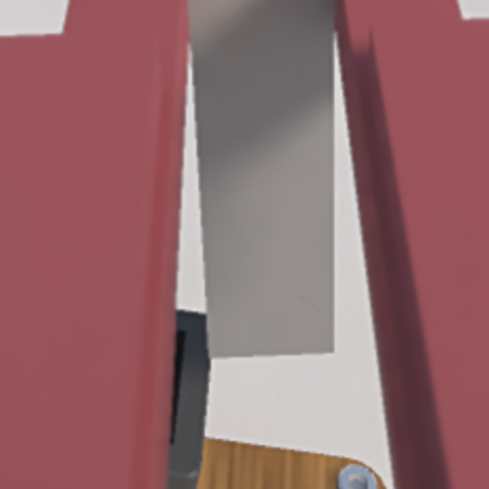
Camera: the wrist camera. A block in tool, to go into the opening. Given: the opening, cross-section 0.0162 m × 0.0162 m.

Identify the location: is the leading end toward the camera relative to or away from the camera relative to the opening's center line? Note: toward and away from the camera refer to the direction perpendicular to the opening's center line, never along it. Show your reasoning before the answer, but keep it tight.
Leading end at (270, 309), opening at (117, 376)
Gap along the axis ≈ 12.8 mm
Pushed straight in, it lands at (253, 378)
Its miss has a component of 26.7 px away from the camera
Scale that way ≈ 6.96 px/mm
Offset = 26.7 / 6.96 = 3.8 mm
Answer: Away

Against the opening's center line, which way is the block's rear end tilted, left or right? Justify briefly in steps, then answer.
Leading end at (270, 309)
30 mm back along its center line: (264, 117)
If it were straight, that would be at (315, 124)
The difference has a component of 50.8 px left
At about 8.83 px/mm, that's 50.8 / 8.83 = 5.8 mm
Its rear end leans asin(5.8 / 30) = 11° that way, so its leading end points right
Answer: Left

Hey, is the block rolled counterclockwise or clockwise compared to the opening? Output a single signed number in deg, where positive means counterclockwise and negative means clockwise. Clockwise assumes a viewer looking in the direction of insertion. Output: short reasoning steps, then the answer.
Across its leading end, its midline runs from (216, 311) to (323, 306)
Matched to the opening, that would run from (216, 308) to (323, 309)
So it's rolled about 4° counterclockwise
Answer: +4

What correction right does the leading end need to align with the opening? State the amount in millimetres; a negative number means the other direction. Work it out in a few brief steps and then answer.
Leading end at (270, 309), opening at (117, 376)
Gap along the axis ≈ 12.8 mm
Pushed straight in, it lands at (253, 378)
Its miss has a component of 133.8 px right
Scale that way ≈ 7.87 px/mm
Offset = 133.8 / 7.87 = 17.0 mm
Answer: -17.0

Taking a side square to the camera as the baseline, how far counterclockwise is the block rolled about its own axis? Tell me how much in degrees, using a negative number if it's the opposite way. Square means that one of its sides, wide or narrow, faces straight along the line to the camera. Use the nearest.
0

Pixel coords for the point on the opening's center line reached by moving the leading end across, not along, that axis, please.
(129, 304)
